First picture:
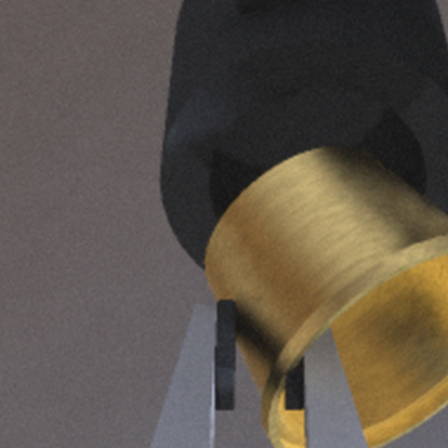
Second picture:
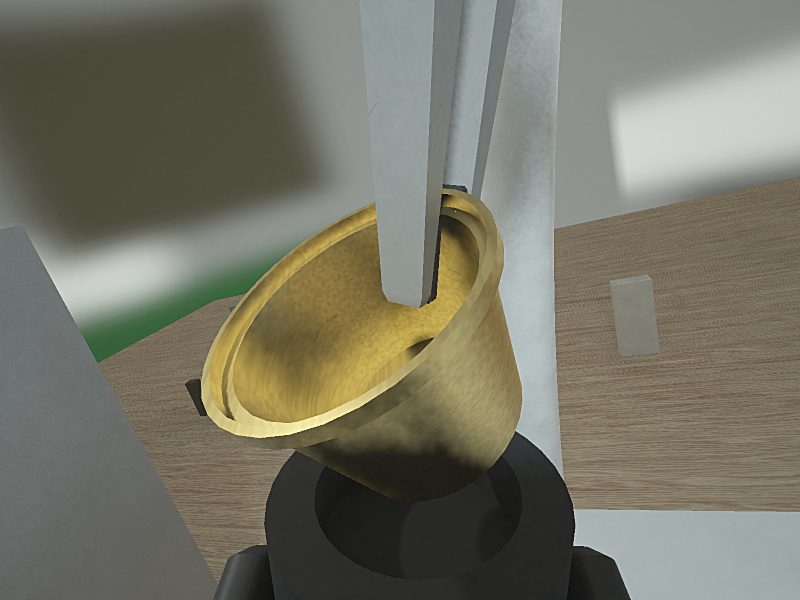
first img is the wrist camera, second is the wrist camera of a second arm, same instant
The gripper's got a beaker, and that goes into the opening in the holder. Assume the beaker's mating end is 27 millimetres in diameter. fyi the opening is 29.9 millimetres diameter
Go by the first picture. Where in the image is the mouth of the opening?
x=317, y=184

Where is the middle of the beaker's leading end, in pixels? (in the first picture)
x=295, y=228

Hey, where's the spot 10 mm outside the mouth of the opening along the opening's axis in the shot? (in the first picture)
x=319, y=225

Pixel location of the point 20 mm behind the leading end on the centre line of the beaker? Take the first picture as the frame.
x=380, y=334

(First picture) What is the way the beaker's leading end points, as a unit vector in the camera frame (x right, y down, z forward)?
[-0.50, -0.67, 0.55]

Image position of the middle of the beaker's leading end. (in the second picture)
x=429, y=405

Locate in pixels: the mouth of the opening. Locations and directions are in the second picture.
x=417, y=483

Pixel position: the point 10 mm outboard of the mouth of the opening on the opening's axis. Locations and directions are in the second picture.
x=416, y=424

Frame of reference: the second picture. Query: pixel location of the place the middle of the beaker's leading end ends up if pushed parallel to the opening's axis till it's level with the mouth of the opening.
x=429, y=471

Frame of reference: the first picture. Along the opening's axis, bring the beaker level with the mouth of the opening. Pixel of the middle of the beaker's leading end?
x=293, y=181

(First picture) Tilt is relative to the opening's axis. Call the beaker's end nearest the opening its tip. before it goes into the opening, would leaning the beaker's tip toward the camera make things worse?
yes

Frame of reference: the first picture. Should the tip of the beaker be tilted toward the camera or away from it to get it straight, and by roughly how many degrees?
Away from the camera, 16°

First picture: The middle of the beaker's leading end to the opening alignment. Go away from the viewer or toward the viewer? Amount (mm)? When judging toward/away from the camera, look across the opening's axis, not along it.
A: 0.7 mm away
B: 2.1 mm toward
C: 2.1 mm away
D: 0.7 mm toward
A
